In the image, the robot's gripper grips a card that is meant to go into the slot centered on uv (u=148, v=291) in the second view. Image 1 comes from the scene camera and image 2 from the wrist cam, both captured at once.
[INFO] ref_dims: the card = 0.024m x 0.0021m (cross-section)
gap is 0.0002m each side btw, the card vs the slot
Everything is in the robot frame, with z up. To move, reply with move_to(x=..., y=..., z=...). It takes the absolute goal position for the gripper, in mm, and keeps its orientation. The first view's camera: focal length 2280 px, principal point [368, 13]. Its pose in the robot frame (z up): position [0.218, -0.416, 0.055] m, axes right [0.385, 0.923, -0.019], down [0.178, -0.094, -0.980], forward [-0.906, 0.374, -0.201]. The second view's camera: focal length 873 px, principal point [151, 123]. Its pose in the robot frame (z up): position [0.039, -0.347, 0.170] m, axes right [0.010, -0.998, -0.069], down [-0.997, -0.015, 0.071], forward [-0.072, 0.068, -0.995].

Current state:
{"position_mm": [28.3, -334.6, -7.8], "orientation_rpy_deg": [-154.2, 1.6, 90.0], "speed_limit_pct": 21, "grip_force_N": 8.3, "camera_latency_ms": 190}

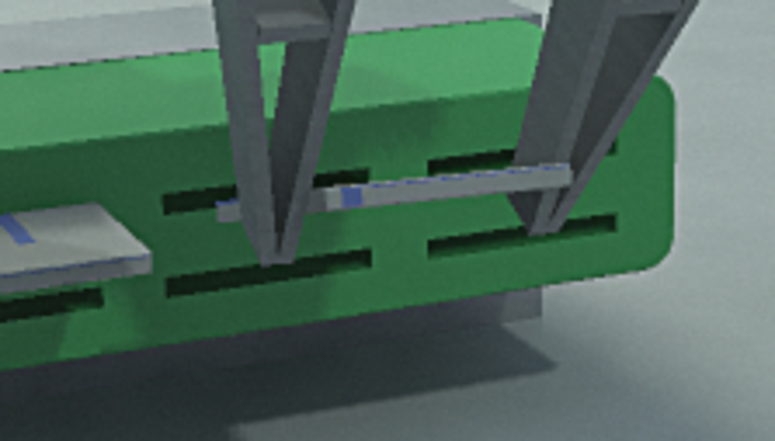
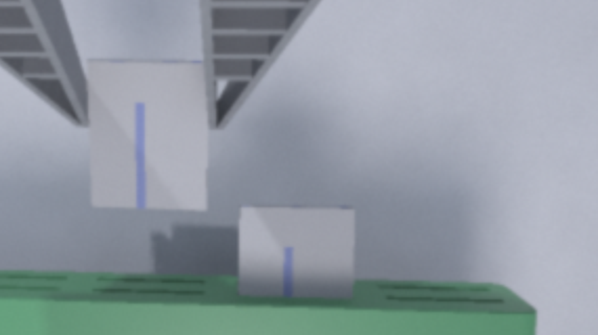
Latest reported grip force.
8.3 N
